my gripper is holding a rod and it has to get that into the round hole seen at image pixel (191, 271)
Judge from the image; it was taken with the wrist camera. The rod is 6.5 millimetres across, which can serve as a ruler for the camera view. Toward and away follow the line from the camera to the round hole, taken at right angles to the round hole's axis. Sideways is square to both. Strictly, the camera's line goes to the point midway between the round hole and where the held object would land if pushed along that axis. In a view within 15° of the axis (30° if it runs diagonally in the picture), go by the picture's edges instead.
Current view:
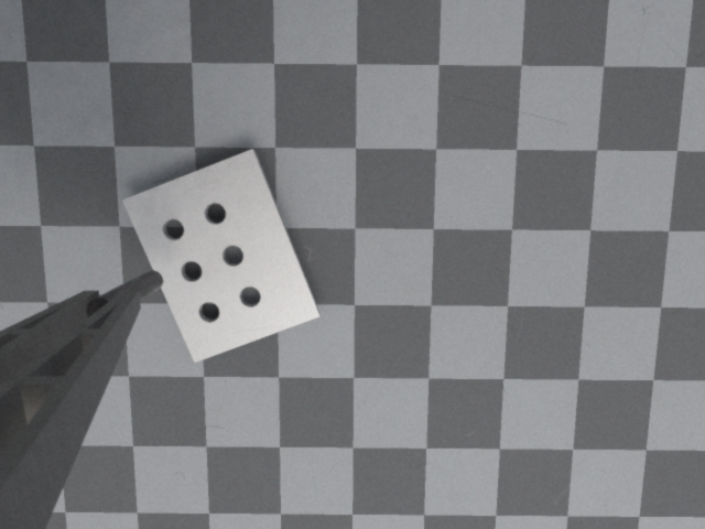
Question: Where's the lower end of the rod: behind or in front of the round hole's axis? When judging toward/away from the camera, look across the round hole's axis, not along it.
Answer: Behind
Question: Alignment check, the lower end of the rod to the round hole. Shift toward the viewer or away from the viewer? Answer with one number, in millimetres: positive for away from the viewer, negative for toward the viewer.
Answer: -5.7
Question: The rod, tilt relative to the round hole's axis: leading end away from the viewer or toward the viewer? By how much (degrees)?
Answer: 0°
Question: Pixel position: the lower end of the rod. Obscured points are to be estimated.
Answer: (152, 280)
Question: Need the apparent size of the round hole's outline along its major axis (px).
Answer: 20 px
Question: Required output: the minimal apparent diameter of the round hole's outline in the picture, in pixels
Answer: 19 px
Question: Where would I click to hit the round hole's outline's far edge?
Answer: (183, 276)
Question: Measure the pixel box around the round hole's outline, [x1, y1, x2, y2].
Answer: [181, 261, 201, 281]
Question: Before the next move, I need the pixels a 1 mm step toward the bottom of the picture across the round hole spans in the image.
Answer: 3.0
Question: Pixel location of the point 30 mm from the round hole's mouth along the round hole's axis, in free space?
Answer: (161, 291)
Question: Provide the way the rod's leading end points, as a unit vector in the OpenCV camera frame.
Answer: [0.00, -0.17, 0.99]
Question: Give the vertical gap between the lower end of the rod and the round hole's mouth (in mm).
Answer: 17.2 mm
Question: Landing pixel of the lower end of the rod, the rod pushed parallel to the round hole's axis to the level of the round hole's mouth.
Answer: (170, 270)
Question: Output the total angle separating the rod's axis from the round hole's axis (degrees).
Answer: 0°
